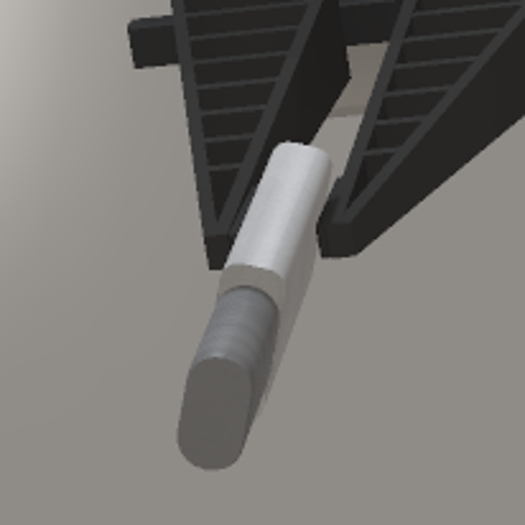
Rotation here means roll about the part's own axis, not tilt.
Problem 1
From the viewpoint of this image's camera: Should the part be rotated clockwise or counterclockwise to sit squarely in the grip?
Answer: Counterclockwise
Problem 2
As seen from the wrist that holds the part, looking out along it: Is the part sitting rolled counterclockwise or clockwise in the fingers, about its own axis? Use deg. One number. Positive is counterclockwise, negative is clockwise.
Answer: 20
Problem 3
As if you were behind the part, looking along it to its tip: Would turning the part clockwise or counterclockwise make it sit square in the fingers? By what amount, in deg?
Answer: Clockwise, 20°
